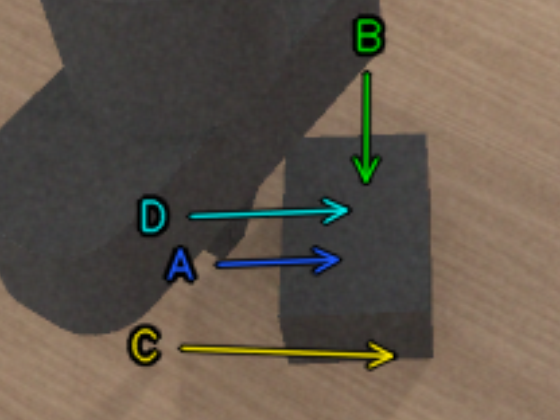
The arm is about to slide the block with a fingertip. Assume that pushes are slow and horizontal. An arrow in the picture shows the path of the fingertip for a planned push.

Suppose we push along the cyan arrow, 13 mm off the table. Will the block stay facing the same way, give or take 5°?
No
